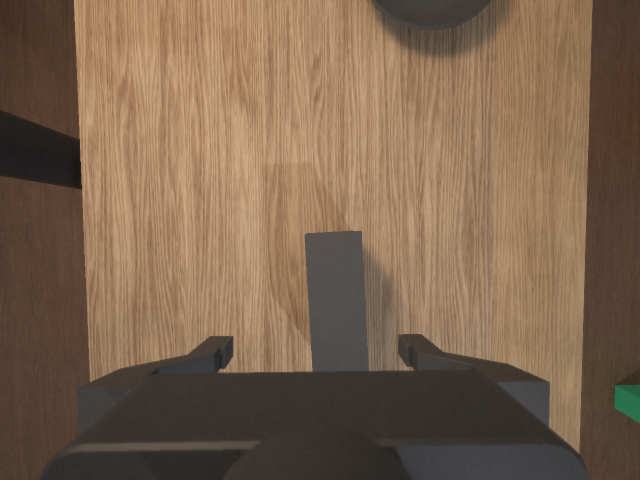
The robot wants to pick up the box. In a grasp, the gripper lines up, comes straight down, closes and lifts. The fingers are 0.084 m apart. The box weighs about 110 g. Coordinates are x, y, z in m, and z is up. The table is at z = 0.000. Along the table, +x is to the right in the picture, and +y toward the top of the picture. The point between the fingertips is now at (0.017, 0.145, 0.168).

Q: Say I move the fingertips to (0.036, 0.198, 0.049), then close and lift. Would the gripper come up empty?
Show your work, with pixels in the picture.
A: Open fingertips: (289, 236) and (382, 235)
Their height above the table: 0.049 m
Way in: clear.
The fingers overlap it by 0.020 m from their tips.
Width at the pads: 0.047 m
Once gripped, the pads press on it head-on.
Weight: about 110 g
Center of mass: (334, 298), 0.062 m horizontally from the middle of where it's gripped
The pads can hold that.
Answer: No.

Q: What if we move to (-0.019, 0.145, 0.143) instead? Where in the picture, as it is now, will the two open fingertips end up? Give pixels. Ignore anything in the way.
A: (182, 329) and (324, 328)

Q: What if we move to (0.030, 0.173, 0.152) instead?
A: (263, 286) and (413, 285)

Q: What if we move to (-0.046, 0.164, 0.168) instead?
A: (106, 309) and (273, 308)

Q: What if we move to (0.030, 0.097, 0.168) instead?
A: (259, 437) and (421, 435)

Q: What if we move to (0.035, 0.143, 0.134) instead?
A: (276, 327) and (411, 326)

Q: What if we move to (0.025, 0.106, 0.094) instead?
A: (270, 359) and (380, 358)

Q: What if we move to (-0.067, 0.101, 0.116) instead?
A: (130, 381) and (253, 379)

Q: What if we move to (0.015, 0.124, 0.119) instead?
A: (250, 348) and (374, 346)
